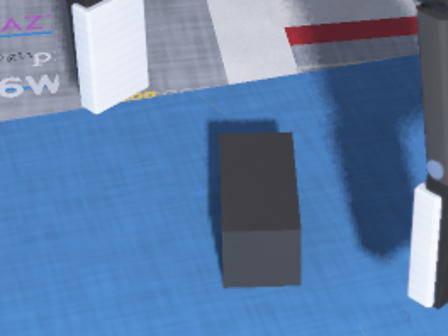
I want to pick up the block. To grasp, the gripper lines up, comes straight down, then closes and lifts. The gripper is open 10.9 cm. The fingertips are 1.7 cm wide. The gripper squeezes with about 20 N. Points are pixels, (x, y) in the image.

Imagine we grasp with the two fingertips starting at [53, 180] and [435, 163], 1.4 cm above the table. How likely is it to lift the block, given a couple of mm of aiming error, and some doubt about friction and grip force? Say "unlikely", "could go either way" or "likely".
likely
